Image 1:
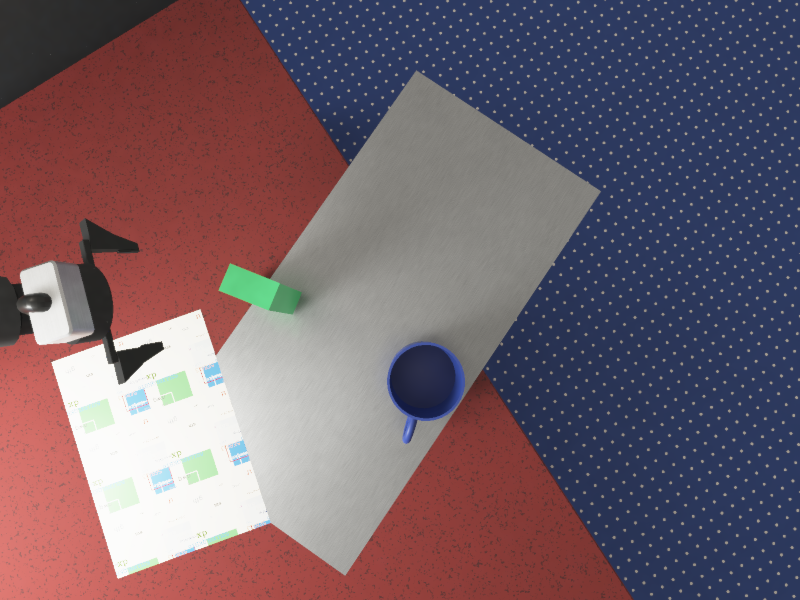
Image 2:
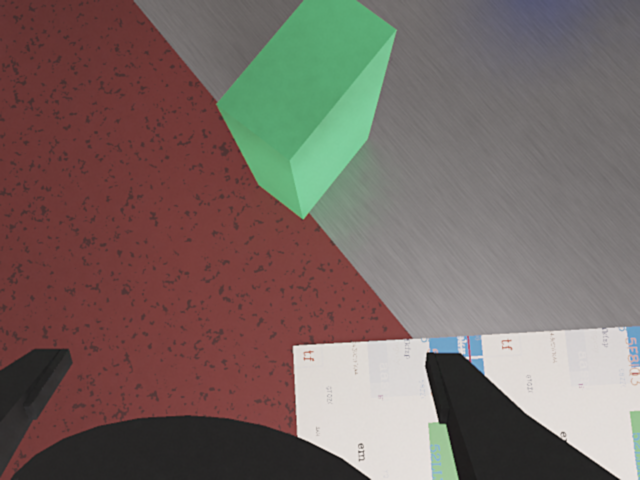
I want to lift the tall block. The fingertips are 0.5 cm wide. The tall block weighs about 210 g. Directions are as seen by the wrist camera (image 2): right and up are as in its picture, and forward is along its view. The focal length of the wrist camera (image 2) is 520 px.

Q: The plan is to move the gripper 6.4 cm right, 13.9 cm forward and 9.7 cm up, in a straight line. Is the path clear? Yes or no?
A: No

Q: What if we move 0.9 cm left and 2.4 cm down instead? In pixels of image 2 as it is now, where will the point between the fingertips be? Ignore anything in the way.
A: (216, 442)

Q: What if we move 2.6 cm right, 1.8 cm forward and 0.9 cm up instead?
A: (340, 315)

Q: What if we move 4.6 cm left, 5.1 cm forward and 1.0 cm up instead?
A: (145, 299)

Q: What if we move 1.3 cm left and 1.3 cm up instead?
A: (201, 310)

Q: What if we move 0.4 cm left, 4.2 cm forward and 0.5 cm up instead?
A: (252, 317)

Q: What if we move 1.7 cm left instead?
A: (187, 356)

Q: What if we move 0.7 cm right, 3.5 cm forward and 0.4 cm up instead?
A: (281, 323)
